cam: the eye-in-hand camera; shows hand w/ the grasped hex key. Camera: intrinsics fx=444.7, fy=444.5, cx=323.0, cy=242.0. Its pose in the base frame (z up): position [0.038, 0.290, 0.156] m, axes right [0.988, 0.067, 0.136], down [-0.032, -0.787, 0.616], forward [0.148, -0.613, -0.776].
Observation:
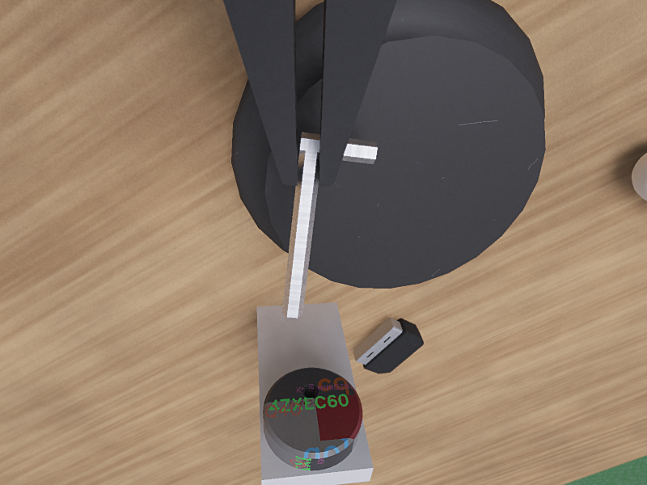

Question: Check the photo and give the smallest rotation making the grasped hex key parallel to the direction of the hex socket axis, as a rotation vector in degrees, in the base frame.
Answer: [23, 0, 7]

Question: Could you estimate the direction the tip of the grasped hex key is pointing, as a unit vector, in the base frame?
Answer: [-0.12, -0.91, 0.39]

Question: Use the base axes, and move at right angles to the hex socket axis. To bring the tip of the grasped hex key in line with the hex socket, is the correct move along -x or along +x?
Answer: +x

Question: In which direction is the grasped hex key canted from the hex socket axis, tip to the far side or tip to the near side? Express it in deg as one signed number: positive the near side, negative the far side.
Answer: 23.9

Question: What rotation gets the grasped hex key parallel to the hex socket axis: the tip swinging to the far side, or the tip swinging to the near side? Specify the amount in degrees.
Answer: far side, 23.9 degrees

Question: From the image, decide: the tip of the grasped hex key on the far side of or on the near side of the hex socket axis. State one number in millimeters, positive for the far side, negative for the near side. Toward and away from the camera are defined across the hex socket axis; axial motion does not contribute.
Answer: -4.9

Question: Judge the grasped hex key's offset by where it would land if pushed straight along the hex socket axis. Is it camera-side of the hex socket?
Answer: Yes.

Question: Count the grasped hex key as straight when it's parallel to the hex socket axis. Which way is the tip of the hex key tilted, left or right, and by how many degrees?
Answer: Left, 3.3 degrees

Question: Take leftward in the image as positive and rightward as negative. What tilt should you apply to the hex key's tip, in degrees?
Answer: -3.3°

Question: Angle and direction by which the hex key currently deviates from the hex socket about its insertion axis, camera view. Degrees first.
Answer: 6.3° clockwise

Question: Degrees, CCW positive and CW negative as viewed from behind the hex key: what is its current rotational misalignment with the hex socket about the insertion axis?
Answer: -6.3°

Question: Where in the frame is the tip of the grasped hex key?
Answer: [292, 314]

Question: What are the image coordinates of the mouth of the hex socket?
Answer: [310, 390]

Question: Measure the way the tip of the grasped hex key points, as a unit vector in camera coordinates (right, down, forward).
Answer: [-0.12, 0.96, 0.24]

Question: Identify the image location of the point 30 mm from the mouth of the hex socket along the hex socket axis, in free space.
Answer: [314, 341]

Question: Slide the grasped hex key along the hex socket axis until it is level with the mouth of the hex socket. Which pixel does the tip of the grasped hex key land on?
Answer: [289, 401]
